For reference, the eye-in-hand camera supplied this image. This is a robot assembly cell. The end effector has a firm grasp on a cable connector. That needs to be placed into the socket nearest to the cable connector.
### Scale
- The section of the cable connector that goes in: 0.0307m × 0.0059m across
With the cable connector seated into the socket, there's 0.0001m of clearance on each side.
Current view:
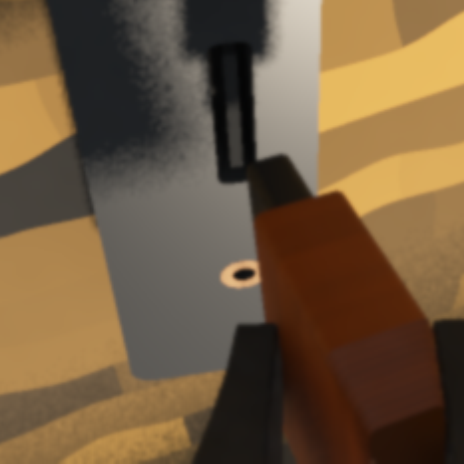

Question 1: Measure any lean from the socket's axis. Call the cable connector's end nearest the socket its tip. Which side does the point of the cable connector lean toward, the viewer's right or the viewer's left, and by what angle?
The viewer's left, 13.0°
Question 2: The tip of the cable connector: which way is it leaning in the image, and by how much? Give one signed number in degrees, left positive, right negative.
13.0°
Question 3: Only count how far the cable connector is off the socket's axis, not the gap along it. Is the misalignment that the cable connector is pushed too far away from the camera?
Yes
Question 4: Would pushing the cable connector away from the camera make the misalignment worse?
Yes
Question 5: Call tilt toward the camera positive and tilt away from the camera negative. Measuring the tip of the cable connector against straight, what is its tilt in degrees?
-16.5°
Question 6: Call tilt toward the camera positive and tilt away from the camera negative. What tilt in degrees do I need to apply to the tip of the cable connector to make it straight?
+16.5°
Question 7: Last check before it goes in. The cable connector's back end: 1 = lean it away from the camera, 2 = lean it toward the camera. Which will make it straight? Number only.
1
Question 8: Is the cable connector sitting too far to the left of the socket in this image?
No
